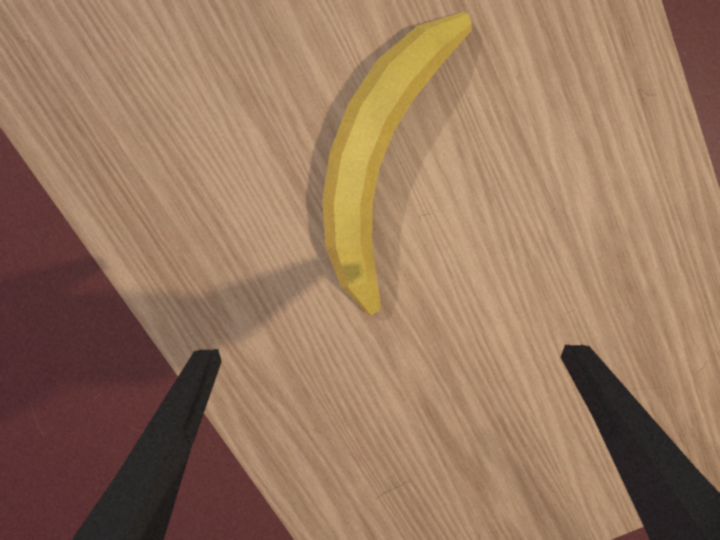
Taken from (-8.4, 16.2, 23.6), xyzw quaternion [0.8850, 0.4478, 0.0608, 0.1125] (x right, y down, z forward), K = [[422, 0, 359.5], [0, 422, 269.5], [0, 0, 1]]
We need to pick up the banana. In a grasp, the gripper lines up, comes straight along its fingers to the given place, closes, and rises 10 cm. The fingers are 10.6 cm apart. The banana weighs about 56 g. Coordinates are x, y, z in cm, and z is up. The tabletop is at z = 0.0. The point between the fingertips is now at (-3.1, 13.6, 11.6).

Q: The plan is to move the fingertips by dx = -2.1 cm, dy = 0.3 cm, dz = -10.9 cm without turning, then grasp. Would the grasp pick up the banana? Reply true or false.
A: true

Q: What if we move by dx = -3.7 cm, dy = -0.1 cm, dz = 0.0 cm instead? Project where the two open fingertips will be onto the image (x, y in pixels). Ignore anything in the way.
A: (133, 261) and (496, 257)

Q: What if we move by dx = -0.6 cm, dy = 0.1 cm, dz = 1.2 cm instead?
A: (195, 355) and (573, 350)

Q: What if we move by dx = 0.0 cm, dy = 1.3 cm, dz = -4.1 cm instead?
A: (277, 292) and (542, 289)

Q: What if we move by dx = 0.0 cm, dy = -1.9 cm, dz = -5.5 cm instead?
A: (226, 322) and (465, 319)
